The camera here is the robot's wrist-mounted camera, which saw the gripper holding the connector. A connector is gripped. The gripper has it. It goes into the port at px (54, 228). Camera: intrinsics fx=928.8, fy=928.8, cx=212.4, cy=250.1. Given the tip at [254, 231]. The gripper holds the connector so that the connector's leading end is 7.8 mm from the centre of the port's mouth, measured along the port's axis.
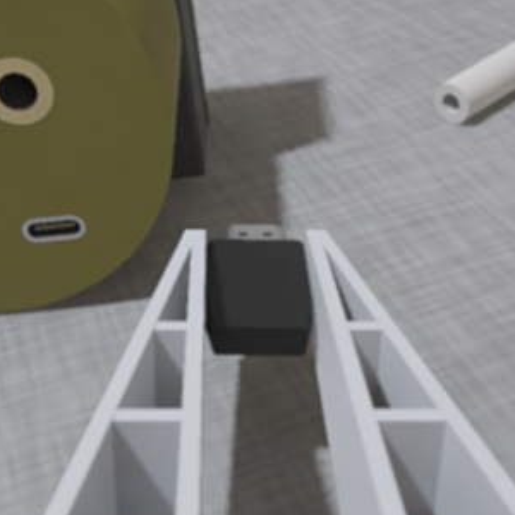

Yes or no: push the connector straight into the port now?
No. Tilt the connector's rear end 6.8° farther from the camera, pivoting on its tip. Twist it 7.1° counterclockwise, as seen from its rear end. Move the connector 31.4 mm left and 8.9 mm farther from the camera. Then slide it straight in.
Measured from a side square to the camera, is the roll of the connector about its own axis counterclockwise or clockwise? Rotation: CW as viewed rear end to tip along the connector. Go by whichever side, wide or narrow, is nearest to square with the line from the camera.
clockwise
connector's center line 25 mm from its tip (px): [258, 320]
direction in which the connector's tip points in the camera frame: [0.02, -0.48, 0.88]
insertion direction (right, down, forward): [0.01, -0.58, 0.81]
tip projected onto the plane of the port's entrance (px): [252, 203]
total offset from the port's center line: 32.6 mm
